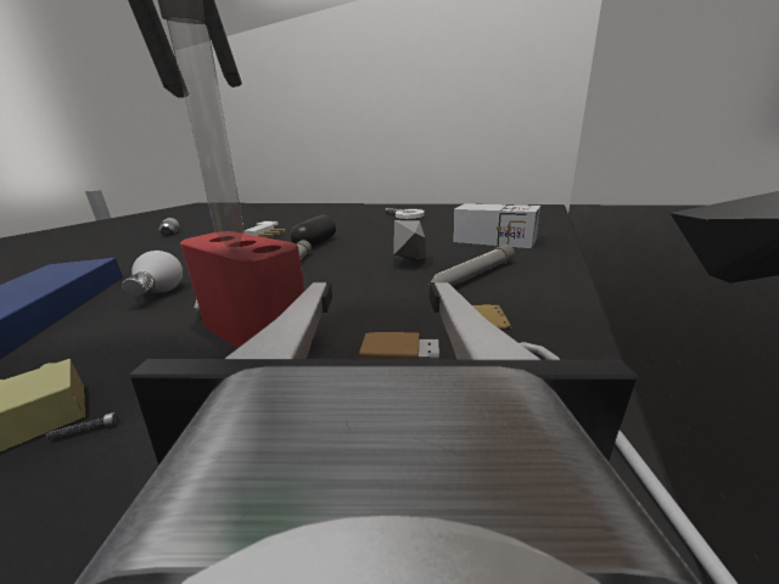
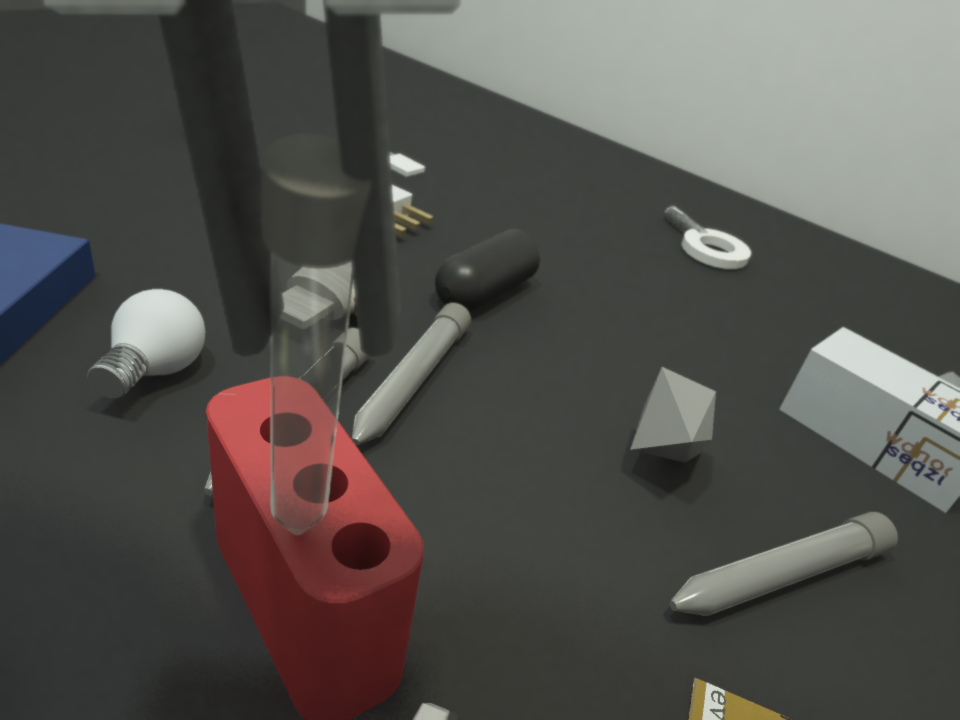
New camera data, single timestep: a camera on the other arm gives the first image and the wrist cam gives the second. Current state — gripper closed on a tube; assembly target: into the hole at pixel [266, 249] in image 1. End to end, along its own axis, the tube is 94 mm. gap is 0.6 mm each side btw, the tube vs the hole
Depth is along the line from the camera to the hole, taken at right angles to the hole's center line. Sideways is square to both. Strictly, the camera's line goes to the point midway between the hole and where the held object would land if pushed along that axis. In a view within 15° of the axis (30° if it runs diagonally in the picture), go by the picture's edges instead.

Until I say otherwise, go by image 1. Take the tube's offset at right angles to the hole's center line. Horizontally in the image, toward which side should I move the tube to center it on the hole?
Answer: The right.
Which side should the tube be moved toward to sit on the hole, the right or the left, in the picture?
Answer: right
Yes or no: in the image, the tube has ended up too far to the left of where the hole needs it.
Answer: Yes
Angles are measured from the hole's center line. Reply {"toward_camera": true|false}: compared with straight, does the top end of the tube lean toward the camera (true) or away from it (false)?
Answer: {"toward_camera": true}
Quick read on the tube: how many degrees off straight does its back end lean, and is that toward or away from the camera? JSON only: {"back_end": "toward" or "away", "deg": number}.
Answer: {"back_end": "toward", "deg": 10}
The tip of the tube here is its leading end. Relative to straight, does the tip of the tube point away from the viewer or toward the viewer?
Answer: away
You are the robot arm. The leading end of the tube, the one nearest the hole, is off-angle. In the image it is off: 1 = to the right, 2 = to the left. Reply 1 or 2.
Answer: 2
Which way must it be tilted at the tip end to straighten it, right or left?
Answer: right
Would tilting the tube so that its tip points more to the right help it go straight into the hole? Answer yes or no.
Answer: yes
